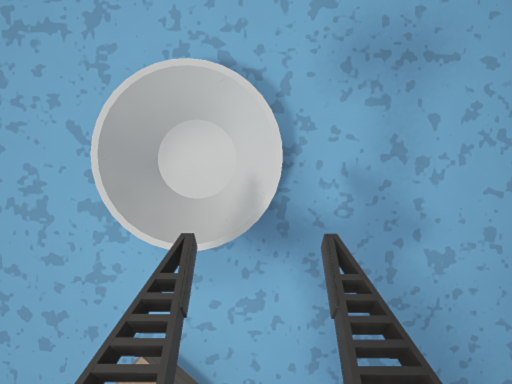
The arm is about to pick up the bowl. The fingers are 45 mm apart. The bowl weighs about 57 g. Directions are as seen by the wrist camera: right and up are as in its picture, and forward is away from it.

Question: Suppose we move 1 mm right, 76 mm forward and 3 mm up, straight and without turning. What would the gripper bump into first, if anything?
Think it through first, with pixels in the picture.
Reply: Path of the gripper's tip: (259, 240) to (259, 215)
Height above the table: 84 mm to 8 mm
After 55 mm, a finger hits the bowl at (214, 239).
Answer: The bowl
